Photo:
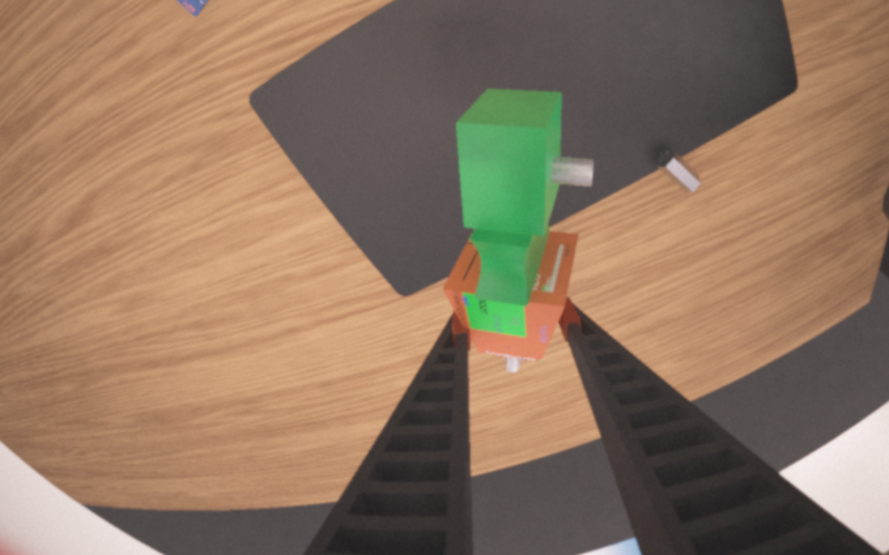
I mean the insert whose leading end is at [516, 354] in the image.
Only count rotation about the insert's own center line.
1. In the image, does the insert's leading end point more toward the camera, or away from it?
Away
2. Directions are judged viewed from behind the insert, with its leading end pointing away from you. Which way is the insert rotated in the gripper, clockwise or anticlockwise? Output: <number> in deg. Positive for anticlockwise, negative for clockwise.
-18.6
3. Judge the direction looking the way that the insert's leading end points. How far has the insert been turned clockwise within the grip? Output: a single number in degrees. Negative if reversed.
+18.6
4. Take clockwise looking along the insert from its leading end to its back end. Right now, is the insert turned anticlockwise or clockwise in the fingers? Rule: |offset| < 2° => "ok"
Anticlockwise
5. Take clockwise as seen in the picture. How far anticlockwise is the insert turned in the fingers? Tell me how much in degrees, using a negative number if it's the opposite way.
-18.6
